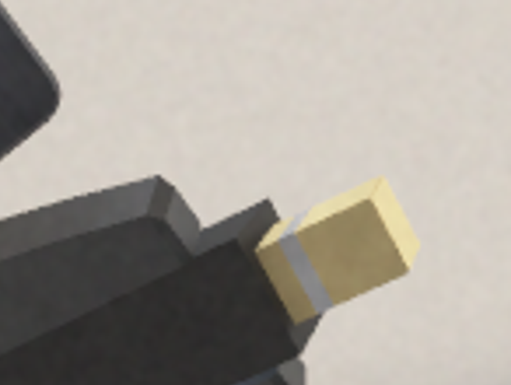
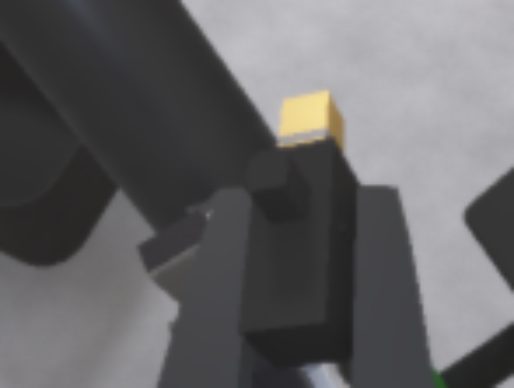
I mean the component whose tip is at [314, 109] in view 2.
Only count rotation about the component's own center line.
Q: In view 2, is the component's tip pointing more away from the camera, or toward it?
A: Away
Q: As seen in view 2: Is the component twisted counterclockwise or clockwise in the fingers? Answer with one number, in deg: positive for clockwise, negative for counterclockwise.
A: -16
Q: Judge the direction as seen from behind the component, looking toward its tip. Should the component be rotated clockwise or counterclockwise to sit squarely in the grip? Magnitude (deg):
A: Clockwise, 16 degrees
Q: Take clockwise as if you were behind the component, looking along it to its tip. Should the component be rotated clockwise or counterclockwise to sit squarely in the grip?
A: Clockwise
